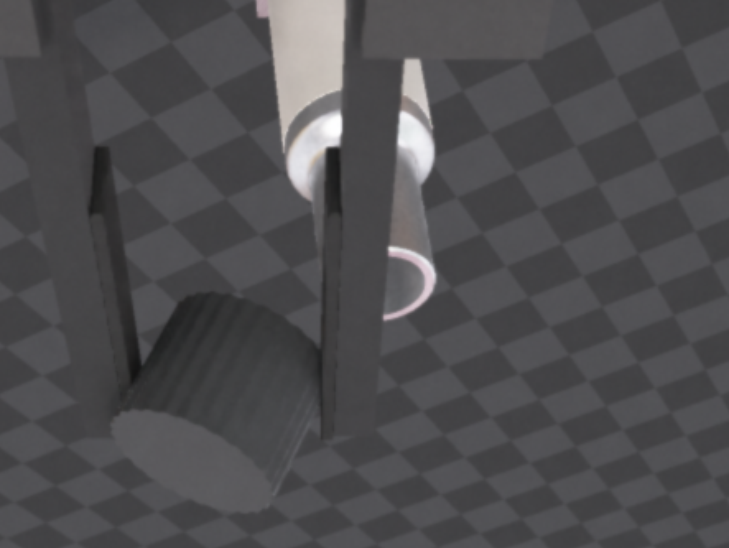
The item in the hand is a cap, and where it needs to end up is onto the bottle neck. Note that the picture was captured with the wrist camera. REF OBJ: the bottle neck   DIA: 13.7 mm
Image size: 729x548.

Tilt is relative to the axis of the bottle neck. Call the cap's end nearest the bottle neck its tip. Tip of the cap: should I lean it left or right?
Left.

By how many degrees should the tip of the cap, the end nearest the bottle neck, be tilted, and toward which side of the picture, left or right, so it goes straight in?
29° to the left

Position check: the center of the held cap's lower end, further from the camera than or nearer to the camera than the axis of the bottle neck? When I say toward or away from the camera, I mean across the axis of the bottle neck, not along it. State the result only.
Nearer

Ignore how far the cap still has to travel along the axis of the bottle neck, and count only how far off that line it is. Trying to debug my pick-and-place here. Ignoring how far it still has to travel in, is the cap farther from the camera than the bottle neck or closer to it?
Closer

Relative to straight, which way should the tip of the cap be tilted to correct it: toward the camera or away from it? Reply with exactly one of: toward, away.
away

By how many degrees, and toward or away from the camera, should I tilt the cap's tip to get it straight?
3 degrees, away from the camera.

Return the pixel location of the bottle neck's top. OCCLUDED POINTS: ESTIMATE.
(379, 286)

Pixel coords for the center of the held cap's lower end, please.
(252, 347)

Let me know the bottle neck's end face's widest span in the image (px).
114 px

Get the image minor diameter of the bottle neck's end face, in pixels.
72 px

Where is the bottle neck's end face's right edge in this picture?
(435, 280)

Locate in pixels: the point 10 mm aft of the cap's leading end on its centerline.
(216, 416)

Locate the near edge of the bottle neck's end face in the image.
(377, 249)

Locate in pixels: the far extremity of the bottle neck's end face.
(381, 321)

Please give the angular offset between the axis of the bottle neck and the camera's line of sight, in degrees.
51°

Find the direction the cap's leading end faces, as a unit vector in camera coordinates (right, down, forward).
[0.38, -0.82, 0.44]

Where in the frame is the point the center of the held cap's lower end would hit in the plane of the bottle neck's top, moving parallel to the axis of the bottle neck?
(247, 293)
